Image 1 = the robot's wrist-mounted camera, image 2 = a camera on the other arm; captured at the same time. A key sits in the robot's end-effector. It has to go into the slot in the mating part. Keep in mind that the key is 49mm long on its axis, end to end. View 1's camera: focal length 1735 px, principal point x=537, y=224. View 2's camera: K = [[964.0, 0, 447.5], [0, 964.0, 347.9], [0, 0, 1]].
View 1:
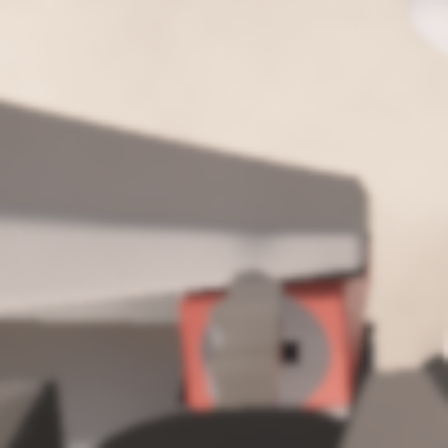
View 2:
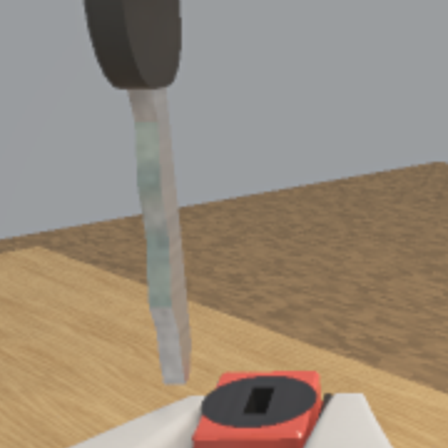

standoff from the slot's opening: 2.8 mm
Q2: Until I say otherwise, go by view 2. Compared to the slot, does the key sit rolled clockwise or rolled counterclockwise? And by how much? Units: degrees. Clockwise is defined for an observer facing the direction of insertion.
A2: counterclockwise, 0.4°
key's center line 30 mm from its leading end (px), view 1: x=231, y=430
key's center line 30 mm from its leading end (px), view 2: x=145, y=81
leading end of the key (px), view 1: x=248, y=281
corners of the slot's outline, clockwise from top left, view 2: x=253, y=387, x=275, y=387, x=266, y=414, x=242, y=415
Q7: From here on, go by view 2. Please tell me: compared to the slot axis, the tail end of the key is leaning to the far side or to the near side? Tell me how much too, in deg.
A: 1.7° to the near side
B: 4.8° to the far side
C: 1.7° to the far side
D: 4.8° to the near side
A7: B
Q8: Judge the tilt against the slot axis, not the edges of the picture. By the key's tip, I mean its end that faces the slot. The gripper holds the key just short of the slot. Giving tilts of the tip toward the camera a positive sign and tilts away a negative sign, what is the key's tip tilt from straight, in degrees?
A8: +4.8°
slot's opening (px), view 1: x=265, y=353
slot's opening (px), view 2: x=259, y=400
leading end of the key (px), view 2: x=176, y=381
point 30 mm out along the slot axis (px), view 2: x=228, y=112
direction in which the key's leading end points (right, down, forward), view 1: [-0.12, -0.33, 0.94]
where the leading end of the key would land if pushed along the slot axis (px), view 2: x=180, y=405
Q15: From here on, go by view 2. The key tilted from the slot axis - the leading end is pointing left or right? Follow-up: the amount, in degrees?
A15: left, 1.9°
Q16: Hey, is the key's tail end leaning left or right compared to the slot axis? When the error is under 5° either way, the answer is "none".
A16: none
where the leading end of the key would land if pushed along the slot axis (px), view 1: x=252, y=270
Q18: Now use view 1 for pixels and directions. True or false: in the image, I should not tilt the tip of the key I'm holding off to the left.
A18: True
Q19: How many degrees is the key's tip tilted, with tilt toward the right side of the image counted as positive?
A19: -5.0°
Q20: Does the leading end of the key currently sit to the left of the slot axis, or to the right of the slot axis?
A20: left
